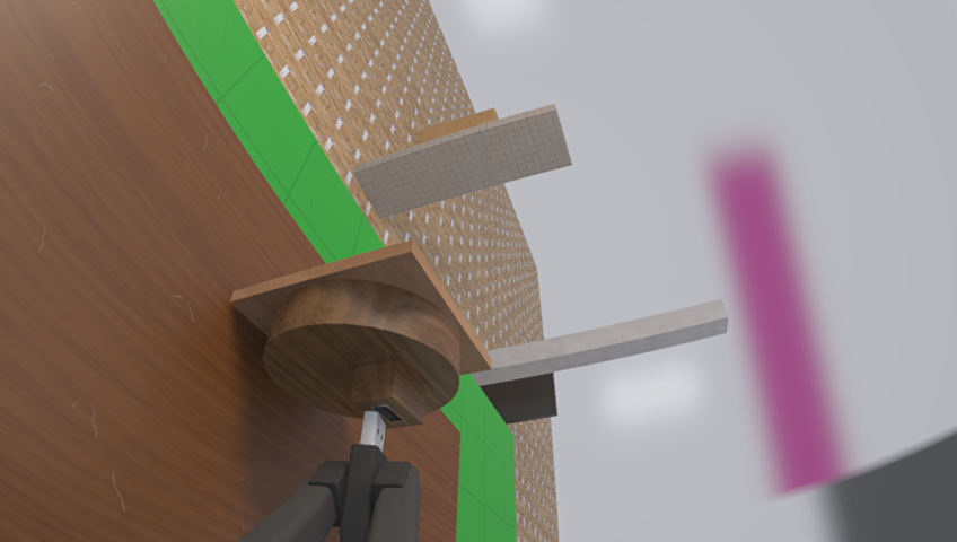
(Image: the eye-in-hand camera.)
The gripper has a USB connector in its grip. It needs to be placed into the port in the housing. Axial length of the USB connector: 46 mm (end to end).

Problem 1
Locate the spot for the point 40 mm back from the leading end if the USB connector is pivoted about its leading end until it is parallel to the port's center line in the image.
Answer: (365, 537)

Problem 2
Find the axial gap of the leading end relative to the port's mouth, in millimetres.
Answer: 1.7 mm

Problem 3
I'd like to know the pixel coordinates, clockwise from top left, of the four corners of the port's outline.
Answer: (372, 407), (385, 405), (403, 420), (390, 422)

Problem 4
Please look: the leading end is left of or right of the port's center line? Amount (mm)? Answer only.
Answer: left, 4.1 mm

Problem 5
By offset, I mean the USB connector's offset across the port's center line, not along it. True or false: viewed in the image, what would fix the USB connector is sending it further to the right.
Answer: True

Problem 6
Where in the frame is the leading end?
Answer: (375, 418)

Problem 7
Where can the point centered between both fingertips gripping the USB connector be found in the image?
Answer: (369, 483)

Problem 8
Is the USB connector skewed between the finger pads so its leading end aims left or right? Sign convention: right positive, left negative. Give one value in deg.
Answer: 4

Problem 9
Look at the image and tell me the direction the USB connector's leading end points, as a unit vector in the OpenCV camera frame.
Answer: [0.04, -0.77, 0.64]

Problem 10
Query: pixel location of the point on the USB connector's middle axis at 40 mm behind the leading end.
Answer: (359, 537)

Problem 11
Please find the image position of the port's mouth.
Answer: (388, 414)

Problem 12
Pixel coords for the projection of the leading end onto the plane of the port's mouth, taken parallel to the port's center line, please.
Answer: (376, 413)

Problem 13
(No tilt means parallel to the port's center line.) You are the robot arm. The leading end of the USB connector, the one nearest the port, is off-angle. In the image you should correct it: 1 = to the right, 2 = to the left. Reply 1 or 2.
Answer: 2

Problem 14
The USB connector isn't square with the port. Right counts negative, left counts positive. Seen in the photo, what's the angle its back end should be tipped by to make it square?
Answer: -2°

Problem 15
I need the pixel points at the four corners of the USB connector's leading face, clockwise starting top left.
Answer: (364, 410), (378, 411), (386, 425), (373, 424)

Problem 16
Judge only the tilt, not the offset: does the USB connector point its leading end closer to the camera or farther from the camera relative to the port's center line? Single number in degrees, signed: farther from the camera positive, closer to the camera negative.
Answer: -2

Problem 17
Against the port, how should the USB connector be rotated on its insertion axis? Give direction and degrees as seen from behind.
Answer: Anticlockwise 17°

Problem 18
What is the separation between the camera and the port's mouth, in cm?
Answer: 16.2 cm
